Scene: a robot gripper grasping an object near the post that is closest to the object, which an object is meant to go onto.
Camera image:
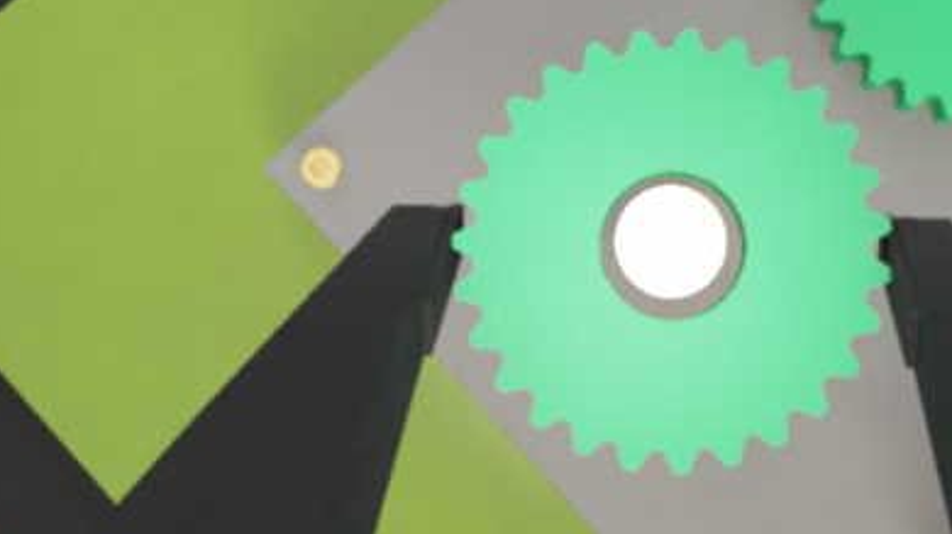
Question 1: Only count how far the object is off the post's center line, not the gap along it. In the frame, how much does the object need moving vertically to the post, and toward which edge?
1 mm, toward the top edge
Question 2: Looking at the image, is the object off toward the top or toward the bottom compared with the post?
It's off toward the bottom of the image.
